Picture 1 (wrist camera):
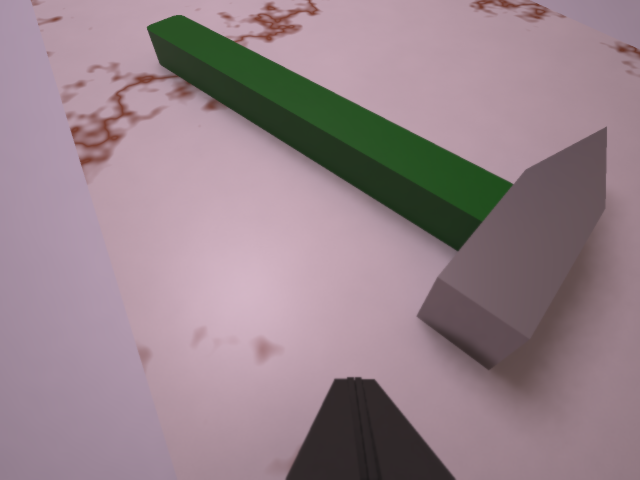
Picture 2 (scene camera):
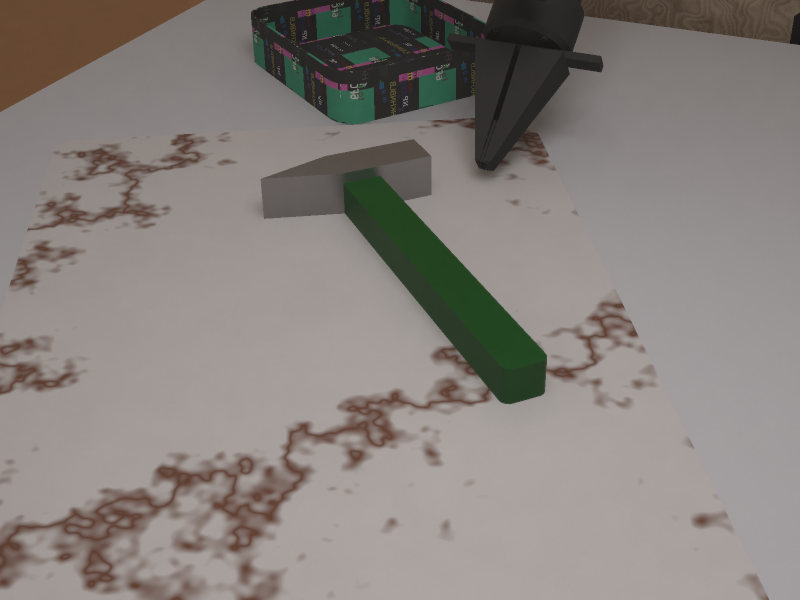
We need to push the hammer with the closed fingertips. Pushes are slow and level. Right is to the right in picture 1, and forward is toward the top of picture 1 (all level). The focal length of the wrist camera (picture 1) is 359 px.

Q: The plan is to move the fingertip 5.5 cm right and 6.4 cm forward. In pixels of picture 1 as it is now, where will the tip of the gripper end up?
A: [485, 222]

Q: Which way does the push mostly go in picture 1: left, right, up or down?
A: up

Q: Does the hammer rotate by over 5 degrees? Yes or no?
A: No
